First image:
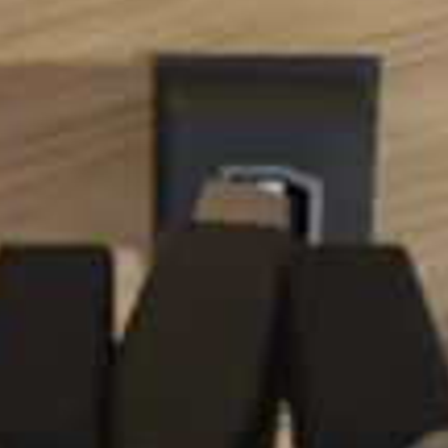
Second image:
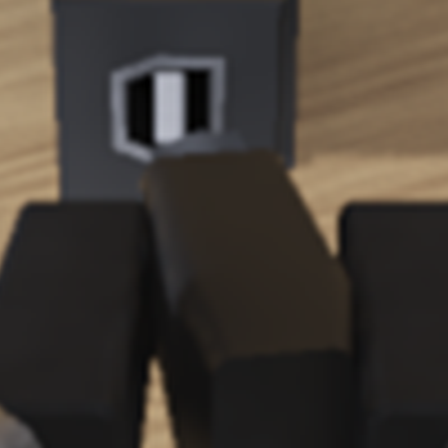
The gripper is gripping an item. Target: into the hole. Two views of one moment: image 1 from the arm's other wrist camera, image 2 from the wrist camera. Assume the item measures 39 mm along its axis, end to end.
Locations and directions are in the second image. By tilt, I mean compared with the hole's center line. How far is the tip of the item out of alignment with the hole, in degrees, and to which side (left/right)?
9 degrees, left

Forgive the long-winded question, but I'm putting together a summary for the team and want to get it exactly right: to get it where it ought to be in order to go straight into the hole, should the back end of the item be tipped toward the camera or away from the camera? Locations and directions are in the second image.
Away

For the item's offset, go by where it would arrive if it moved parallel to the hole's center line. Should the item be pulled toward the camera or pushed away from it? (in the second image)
pulled

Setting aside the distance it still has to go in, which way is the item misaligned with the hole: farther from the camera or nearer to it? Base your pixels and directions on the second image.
Farther

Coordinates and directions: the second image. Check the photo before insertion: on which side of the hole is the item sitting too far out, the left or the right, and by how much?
The right, 2.8 mm

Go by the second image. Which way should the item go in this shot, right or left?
It should go left.
